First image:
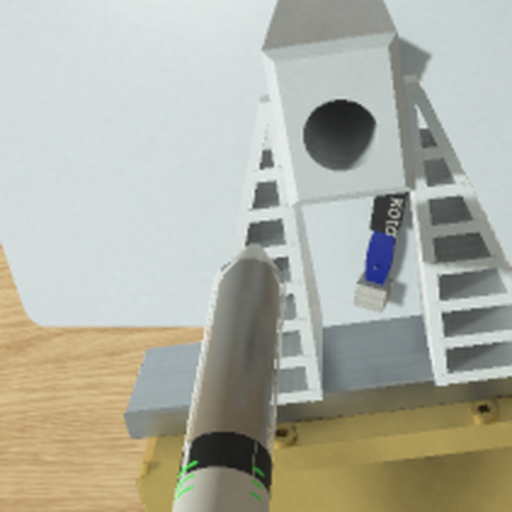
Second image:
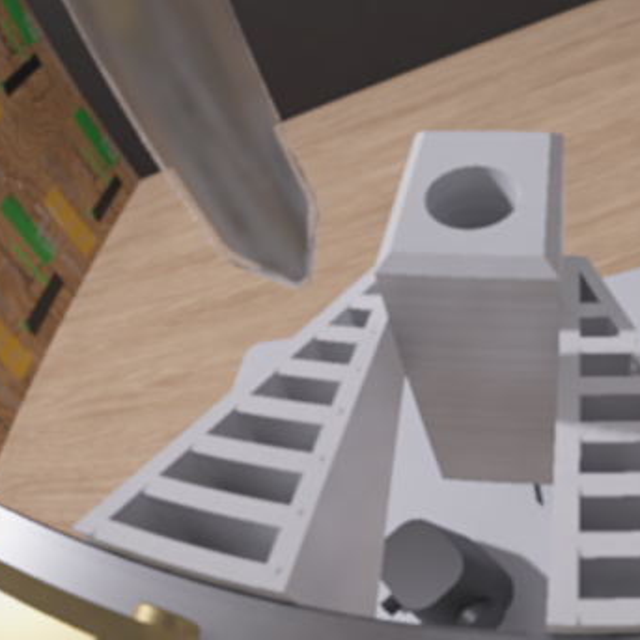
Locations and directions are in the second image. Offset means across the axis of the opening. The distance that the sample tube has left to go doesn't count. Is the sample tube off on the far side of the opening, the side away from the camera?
No
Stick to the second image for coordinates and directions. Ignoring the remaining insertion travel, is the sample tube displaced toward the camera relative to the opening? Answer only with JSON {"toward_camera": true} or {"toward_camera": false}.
{"toward_camera": true}
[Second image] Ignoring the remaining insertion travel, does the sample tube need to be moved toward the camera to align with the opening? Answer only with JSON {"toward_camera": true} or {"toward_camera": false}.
{"toward_camera": false}
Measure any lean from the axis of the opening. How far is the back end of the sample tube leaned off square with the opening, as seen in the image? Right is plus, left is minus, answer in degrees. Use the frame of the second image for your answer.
-6°
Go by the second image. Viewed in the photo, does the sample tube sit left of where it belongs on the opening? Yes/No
Yes
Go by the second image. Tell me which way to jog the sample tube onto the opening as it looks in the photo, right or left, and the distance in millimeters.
Right, 19.3 millimeters
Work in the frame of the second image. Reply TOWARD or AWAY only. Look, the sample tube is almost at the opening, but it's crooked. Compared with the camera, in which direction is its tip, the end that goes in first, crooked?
AWAY
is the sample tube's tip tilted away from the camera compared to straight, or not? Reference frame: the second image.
yes
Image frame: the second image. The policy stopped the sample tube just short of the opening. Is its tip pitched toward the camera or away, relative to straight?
Its tip is pitched away from the camera.
